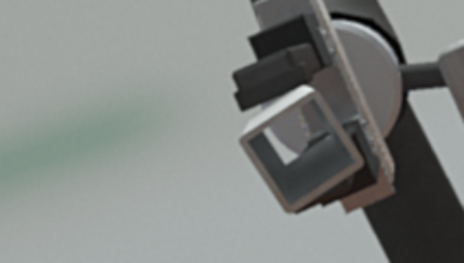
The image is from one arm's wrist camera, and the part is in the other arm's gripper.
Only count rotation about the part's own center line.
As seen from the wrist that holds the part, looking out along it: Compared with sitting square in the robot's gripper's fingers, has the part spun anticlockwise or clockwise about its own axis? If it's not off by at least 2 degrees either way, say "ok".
Clockwise
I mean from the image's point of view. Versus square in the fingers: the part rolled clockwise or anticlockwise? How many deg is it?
9.2 degrees anticlockwise
